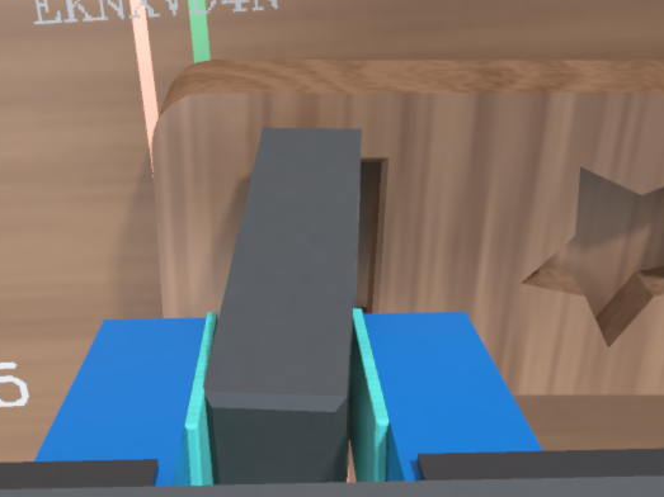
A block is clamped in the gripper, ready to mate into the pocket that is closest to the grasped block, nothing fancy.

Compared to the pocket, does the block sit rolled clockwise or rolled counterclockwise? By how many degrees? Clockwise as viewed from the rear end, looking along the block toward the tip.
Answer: 2° counterclockwise
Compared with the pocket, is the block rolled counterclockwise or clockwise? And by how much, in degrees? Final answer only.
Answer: 2° counterclockwise
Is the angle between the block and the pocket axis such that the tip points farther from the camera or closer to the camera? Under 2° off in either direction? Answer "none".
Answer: Closer
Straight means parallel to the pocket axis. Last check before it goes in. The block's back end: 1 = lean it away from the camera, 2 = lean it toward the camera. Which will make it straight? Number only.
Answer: 2
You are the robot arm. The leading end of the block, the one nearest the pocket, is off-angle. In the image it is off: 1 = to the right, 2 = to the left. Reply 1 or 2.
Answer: 1
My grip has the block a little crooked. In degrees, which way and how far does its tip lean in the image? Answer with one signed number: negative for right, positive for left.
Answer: -7°
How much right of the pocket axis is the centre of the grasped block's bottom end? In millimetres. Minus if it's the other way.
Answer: -1.1
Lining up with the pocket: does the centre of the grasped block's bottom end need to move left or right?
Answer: Right
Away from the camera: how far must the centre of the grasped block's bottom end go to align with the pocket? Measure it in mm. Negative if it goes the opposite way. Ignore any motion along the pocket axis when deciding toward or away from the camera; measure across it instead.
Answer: 7.3
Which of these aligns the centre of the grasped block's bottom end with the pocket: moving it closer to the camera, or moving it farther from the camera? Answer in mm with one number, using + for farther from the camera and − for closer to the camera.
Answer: 7.3
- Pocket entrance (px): (327, 252)
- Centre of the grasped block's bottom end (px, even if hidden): (313, 209)
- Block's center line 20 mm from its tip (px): (300, 308)
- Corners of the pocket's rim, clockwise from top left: (277, 163), (382, 163), (371, 333), (277, 333)
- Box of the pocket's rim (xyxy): [277, 163, 382, 333]
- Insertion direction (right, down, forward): [0.00, -0.53, 0.85]
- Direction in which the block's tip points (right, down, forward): [0.09, -0.66, 0.75]
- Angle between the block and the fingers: 18°
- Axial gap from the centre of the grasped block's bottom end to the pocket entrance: 3.7 mm
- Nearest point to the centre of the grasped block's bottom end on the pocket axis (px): (328, 264)
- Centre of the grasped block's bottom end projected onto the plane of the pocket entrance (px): (311, 198)
